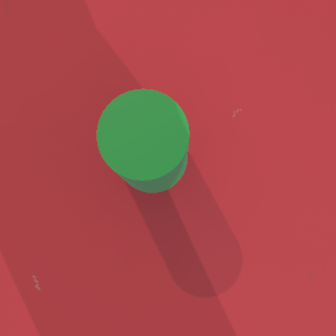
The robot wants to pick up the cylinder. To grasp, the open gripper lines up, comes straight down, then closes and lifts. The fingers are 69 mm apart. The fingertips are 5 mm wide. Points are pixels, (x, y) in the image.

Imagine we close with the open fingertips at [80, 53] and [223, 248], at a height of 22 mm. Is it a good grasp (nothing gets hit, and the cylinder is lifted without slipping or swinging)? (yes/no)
yes
